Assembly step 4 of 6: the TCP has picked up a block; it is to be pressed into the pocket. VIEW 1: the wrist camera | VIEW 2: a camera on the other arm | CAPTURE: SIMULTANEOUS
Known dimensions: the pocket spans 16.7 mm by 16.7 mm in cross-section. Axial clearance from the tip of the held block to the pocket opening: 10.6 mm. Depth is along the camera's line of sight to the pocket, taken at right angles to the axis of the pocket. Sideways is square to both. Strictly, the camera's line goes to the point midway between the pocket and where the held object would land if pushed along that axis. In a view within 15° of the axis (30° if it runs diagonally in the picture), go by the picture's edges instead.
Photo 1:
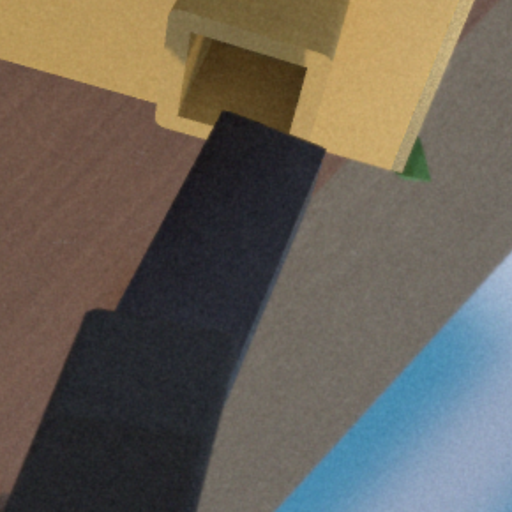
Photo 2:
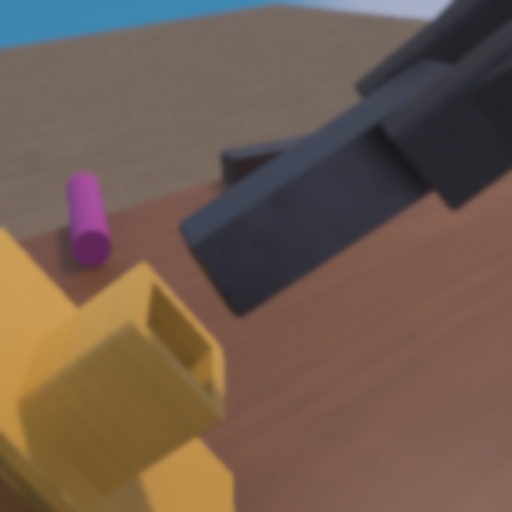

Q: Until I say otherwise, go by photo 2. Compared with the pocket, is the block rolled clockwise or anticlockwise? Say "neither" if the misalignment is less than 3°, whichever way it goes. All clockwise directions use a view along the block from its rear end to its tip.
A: neither
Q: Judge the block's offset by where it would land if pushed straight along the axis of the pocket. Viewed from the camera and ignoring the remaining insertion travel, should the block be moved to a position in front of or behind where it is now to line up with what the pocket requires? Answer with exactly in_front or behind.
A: behind
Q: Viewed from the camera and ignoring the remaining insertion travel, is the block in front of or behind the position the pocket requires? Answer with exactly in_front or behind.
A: in_front
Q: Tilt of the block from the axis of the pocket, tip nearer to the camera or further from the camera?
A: nearer
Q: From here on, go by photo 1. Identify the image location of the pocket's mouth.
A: (240, 92)
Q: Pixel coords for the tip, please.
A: (270, 154)
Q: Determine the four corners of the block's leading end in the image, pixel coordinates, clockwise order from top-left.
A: (230, 111), (321, 145), (306, 193), (223, 162)
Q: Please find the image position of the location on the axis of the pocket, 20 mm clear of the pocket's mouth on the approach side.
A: (203, 187)
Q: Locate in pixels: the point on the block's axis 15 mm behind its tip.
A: (229, 241)
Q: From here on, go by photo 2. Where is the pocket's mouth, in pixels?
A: (181, 336)
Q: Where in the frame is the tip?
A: (205, 271)
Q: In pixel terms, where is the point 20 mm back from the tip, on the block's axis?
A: (307, 203)
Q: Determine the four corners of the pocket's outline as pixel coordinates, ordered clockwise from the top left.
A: (152, 279), (212, 346), (212, 398), (145, 325)
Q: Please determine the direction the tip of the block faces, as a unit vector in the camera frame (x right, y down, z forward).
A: [-0.83, 0.56, 0.04]
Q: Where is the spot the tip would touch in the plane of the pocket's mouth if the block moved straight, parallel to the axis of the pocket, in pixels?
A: (155, 307)
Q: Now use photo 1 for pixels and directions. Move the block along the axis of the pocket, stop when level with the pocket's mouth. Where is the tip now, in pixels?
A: (286, 106)
